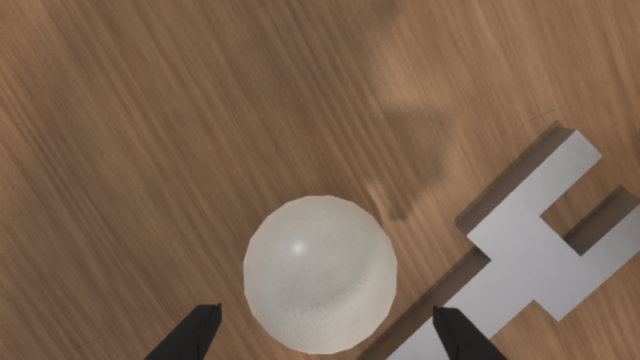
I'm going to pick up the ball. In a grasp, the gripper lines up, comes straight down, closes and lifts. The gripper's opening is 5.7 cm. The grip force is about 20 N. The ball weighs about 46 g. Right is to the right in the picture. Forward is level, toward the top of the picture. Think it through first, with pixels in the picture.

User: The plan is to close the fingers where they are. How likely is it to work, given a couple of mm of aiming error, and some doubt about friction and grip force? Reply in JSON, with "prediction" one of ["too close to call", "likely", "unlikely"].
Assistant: Open fingertips: [221, 311] and [432, 314]
Their height above the table: 5.8 cm
Way in: clear.
Between the pads: nothing. They close 0.6 cm short of it.
Answer: {"prediction": "unlikely"}
